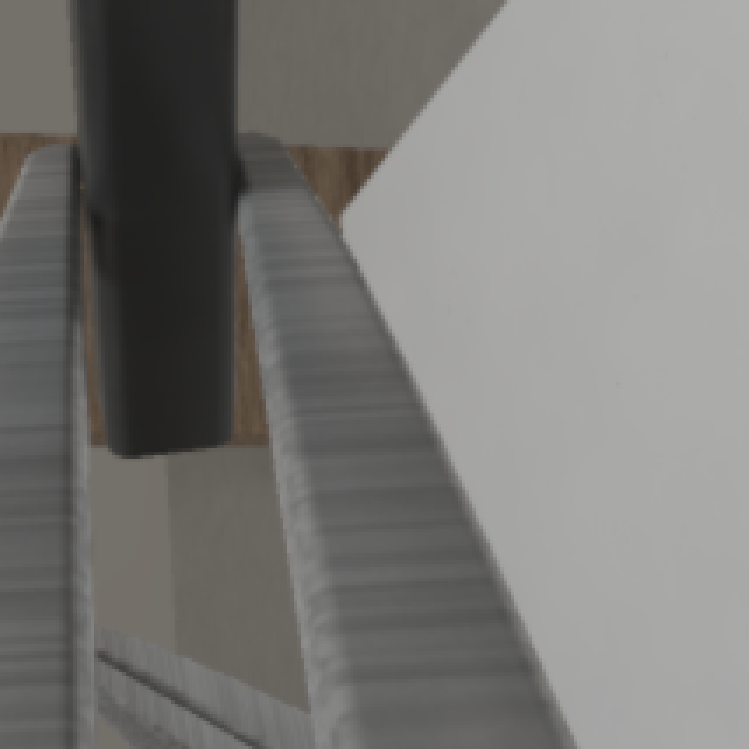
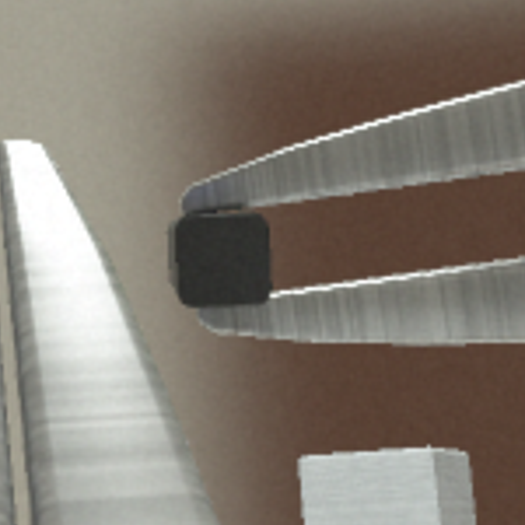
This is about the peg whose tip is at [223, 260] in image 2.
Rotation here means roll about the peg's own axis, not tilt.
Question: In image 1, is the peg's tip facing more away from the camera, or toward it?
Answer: away
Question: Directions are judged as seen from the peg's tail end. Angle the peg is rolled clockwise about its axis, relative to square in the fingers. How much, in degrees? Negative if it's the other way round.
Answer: -5
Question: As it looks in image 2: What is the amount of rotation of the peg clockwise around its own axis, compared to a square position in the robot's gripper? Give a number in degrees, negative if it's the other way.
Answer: 5
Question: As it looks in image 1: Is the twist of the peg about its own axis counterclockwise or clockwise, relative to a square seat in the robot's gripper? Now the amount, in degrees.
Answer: counterclockwise, 5°
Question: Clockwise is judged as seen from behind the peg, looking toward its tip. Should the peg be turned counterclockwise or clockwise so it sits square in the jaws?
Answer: clockwise
